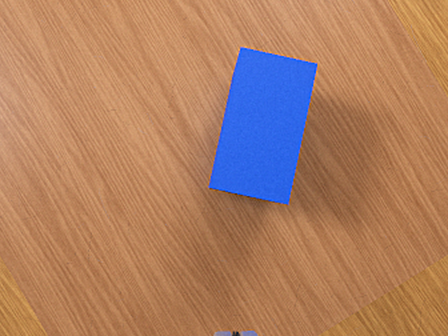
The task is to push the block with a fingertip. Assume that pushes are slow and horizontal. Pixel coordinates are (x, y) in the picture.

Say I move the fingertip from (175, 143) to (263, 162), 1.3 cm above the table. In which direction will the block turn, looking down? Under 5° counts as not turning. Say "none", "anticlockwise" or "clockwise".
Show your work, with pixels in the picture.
In the picture, it goes mostly right.
The center of mass is at (257, 132). Projected to the push's height, it's at (253, 135).
The push's line passes below the center of mass.
Pushing right, below the center of mass, turns it counterclockwise.
Answer: anticlockwise
